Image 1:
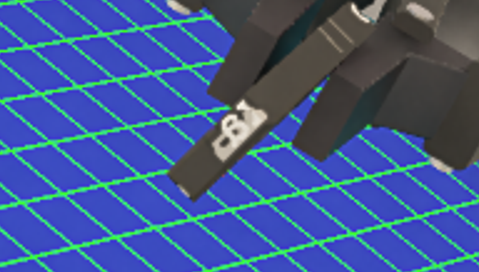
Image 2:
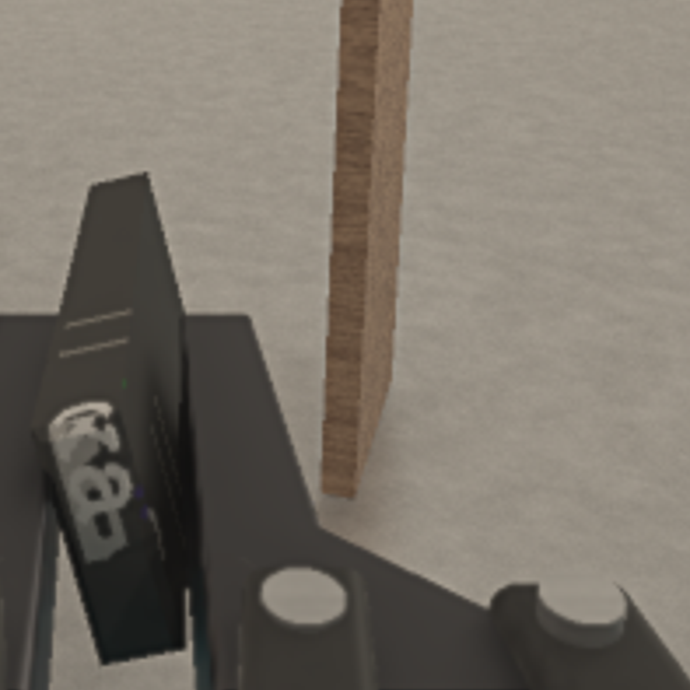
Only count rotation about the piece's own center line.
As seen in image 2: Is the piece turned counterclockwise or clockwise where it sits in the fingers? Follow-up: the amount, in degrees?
15 degrees counterclockwise
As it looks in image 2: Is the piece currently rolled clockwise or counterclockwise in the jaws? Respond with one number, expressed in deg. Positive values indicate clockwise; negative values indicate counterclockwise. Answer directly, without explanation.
-15
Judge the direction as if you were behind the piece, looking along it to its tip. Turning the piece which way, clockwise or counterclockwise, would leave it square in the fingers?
clockwise
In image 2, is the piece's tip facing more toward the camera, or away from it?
away
